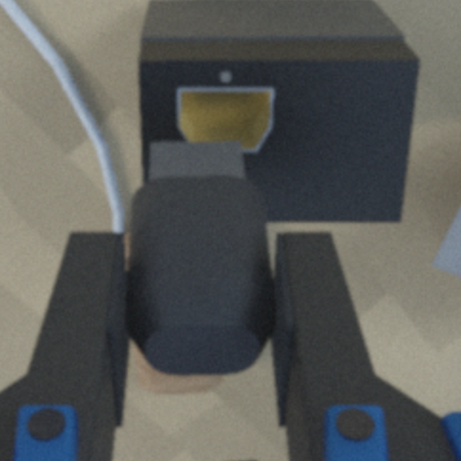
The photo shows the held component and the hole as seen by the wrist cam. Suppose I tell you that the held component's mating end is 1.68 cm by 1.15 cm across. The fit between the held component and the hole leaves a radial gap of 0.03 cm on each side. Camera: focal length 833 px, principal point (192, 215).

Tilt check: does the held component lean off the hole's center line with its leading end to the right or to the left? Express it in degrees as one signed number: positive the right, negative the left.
-1
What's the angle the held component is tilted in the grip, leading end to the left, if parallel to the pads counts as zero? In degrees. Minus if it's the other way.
1
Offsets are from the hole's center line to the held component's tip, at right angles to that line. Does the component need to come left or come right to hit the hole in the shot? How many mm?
Right, 5.9 mm
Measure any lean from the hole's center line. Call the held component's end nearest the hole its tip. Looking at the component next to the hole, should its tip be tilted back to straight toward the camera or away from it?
Its tip should be tilted back away from the camera.
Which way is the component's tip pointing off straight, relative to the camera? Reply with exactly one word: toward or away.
toward
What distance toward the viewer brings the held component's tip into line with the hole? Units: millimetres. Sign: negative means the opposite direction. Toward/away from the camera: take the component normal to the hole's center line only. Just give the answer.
6.3
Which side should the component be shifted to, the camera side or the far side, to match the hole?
The camera side, 6.3 mm.
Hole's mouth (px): (225, 120)
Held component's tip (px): (195, 164)
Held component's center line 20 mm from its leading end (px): (198, 238)
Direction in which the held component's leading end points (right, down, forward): [-0.02, -0.68, 0.73]
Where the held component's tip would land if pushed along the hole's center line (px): (196, 151)
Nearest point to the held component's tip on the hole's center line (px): (226, 132)
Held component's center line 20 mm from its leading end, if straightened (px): (195, 211)
